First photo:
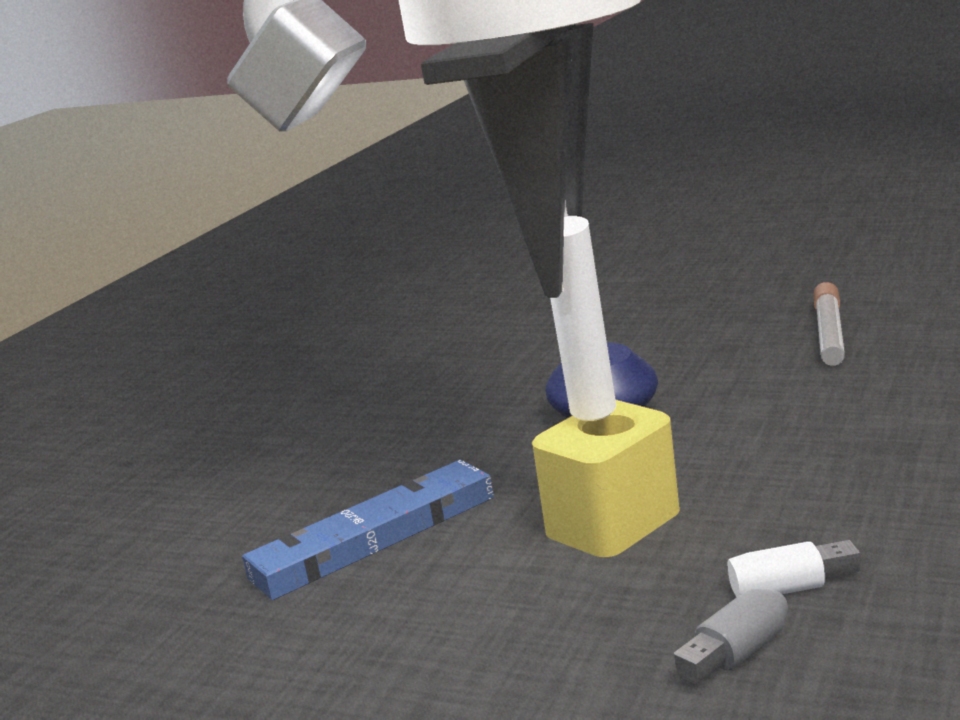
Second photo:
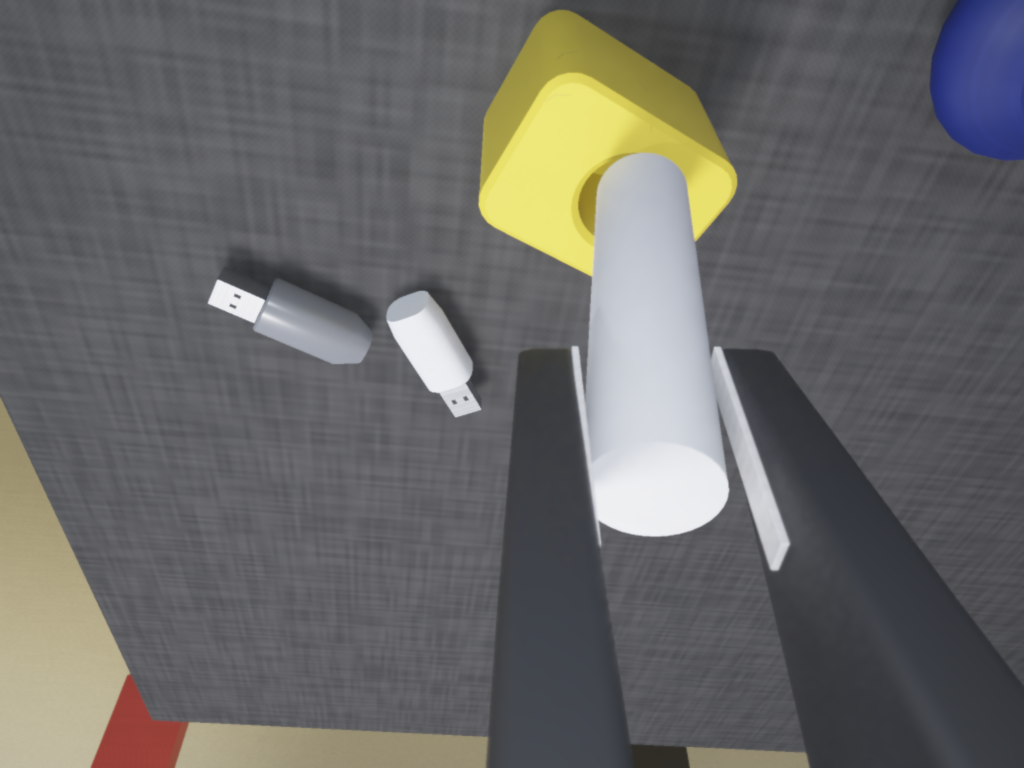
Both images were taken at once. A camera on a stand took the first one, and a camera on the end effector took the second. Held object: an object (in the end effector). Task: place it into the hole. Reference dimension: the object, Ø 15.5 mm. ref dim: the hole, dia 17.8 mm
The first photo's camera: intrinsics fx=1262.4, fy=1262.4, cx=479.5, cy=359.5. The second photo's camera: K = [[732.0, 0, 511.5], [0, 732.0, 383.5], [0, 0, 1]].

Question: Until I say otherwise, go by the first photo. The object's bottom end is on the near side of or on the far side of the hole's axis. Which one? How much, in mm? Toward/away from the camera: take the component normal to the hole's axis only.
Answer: 2.7 mm to the far side
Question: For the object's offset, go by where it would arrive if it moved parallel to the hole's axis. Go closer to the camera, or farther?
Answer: Closer.
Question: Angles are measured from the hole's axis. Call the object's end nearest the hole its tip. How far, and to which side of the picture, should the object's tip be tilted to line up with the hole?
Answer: 2° to the left
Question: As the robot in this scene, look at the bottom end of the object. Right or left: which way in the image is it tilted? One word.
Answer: right
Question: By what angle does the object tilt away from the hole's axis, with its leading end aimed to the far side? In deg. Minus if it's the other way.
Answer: 6
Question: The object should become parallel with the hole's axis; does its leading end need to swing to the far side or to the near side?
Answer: near side
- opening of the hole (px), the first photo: (607, 422)
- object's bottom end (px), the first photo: (593, 409)
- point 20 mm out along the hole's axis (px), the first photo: (600, 367)
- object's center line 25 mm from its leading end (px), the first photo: (582, 344)
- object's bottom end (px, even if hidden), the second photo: (641, 192)
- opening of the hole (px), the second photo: (627, 206)
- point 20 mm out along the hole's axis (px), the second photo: (642, 267)
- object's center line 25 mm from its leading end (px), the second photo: (644, 272)
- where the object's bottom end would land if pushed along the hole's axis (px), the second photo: (638, 182)
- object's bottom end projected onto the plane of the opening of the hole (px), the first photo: (594, 420)
